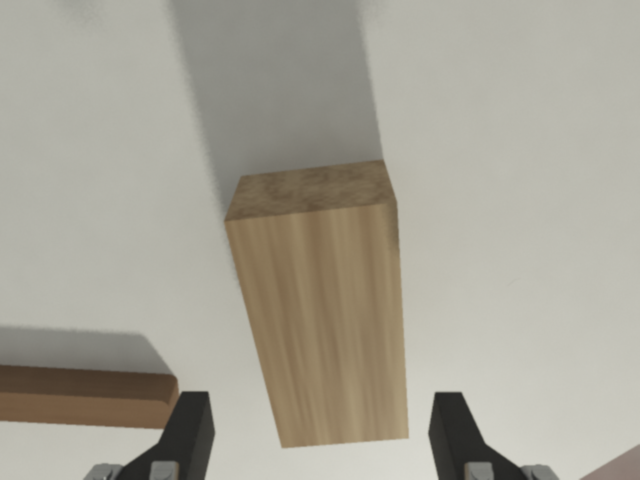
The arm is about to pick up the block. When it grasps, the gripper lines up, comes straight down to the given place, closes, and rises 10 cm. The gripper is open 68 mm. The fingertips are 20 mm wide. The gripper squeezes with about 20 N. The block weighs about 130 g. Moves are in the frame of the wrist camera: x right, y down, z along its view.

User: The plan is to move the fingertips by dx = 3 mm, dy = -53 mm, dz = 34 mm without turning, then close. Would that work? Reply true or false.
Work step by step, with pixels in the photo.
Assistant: Open fingertips: (239, 241) and (417, 242)
Their height above the table: 9 mm
Way in: clear.
The fingers overlap it by 28 mm from their tips.
Width at the pads: 55 mm
Once gripped, the pads press on it about 5° from head-on.
Weight: about 130 g
Center of mass: (329, 313), 27 mm horizontally from the middle of where it's gripped
The pads can hold that.
Answer: true
